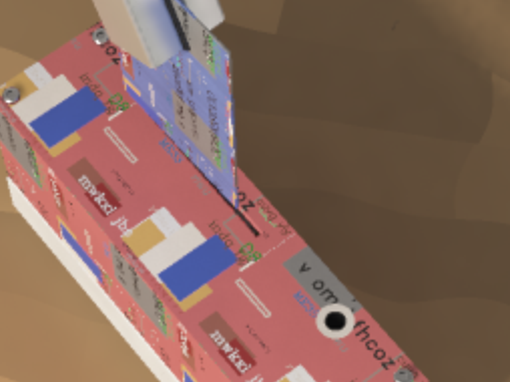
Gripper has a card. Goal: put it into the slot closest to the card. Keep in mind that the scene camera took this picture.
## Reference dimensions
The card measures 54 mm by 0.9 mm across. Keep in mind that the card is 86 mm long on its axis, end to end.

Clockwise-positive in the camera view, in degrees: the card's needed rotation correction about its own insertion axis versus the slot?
2°
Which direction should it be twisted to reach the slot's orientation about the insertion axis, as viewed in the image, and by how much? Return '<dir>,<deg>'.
clockwise,2
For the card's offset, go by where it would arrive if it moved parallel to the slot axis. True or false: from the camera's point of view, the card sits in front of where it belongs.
True
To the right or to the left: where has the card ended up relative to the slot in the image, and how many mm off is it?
To the left, 7 mm
